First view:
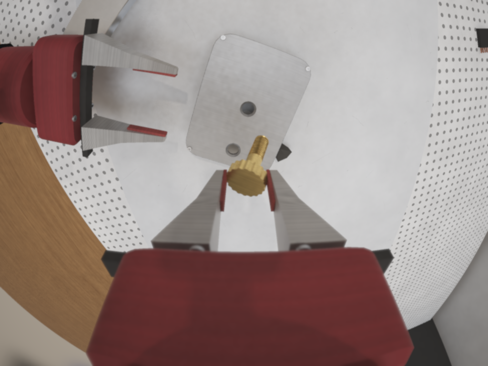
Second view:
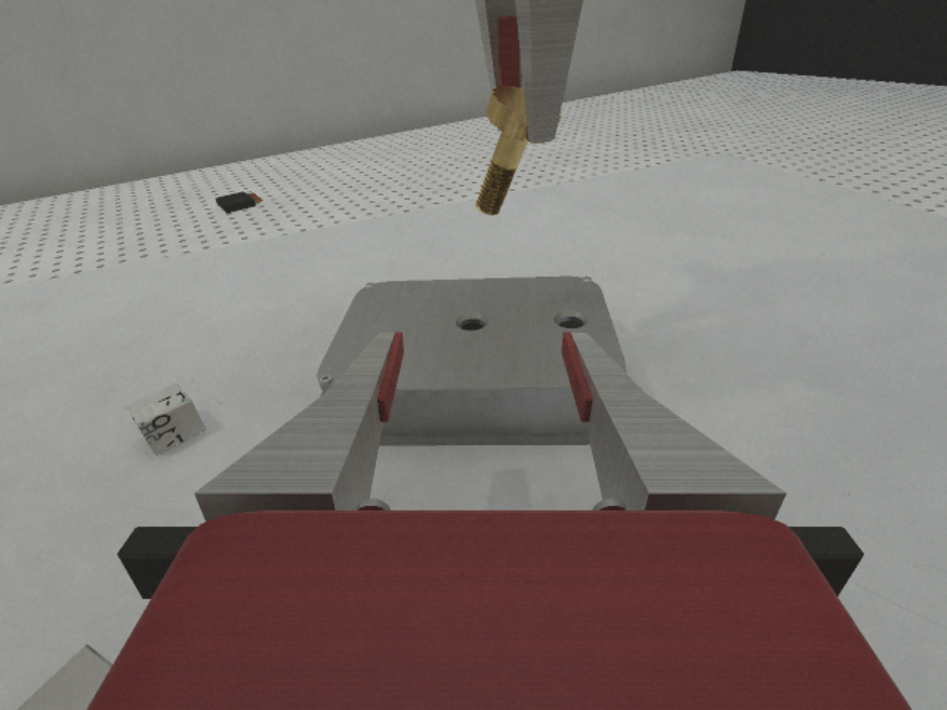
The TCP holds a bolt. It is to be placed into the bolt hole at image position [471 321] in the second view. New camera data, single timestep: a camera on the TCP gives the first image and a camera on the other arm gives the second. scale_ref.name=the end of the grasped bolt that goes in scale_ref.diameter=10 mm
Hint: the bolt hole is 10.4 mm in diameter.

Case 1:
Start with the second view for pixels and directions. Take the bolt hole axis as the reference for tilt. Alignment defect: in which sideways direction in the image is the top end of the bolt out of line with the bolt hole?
Right
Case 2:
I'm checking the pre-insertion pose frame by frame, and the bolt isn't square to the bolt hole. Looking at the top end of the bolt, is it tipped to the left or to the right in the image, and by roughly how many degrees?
To the right, about 21°
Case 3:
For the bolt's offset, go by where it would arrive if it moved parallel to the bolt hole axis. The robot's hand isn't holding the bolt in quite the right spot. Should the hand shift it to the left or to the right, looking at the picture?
It should shift it to the left.
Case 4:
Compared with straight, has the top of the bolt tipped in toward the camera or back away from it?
It has tipped 13 degrees in toward the camera.
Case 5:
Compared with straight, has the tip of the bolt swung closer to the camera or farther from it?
farther
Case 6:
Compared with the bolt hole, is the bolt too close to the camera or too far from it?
Too far
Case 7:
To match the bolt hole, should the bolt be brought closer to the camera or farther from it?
Closer
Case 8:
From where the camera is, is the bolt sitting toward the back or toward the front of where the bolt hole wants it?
back
